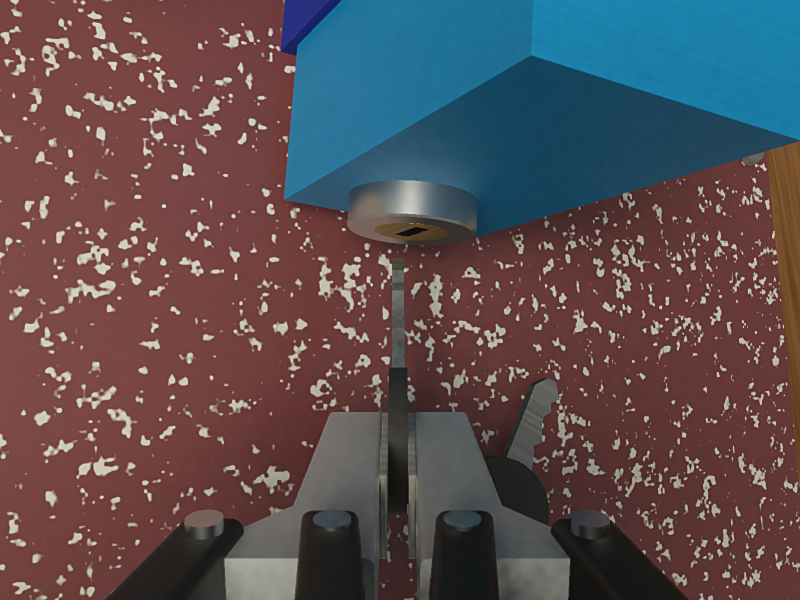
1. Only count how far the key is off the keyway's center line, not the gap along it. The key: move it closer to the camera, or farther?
Closer

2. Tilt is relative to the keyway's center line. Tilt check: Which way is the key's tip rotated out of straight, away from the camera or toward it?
The tip is rotated 7° away from the camera.

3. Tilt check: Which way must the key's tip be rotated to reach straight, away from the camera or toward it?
The tip must be rotated 7° toward the camera.

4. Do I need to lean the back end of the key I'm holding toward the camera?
No.

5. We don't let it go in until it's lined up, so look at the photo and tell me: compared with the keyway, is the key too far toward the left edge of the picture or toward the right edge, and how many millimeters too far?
Toward the left edge, 2 mm

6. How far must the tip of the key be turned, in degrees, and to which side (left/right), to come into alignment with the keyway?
4 degrees, right

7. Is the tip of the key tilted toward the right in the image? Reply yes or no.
no
